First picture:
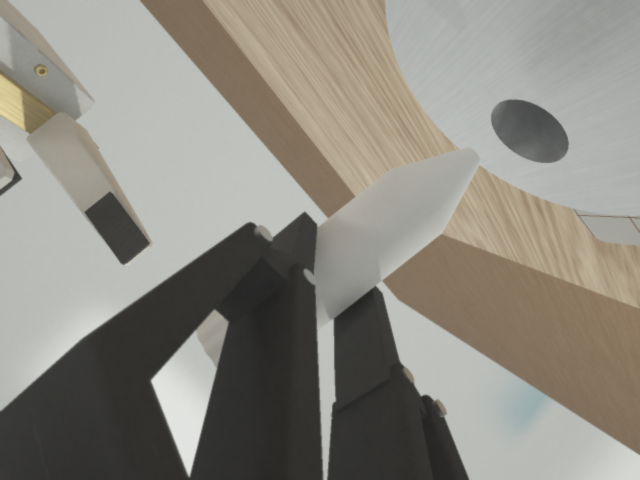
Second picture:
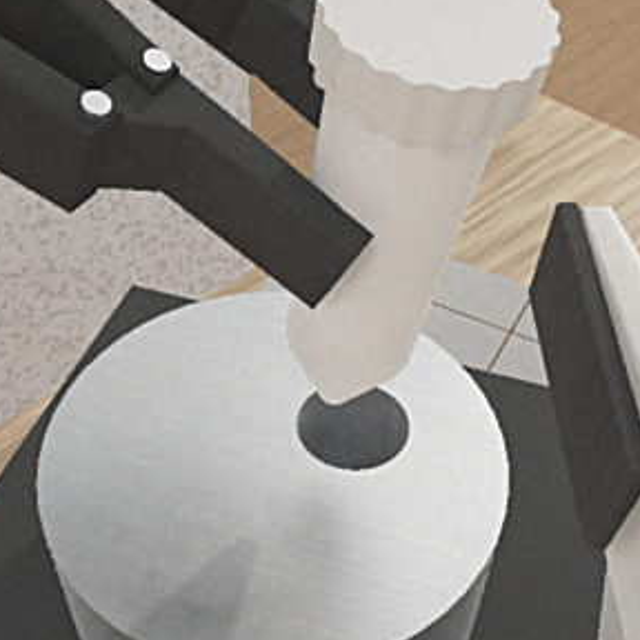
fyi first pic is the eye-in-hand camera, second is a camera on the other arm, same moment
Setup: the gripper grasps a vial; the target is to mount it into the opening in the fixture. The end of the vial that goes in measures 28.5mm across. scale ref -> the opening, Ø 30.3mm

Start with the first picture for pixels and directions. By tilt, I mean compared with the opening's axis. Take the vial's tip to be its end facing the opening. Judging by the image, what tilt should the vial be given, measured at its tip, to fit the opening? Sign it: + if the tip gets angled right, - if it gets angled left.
-10°
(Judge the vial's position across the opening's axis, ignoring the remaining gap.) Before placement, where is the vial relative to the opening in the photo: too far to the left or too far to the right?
It's too far to the left.
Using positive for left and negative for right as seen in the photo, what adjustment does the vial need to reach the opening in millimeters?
-9 mm
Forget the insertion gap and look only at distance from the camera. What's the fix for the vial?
Move it away from the camera.
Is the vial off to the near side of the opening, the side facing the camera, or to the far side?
near
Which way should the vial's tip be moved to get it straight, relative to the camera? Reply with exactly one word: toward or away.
away
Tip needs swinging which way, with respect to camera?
Away from the camera.
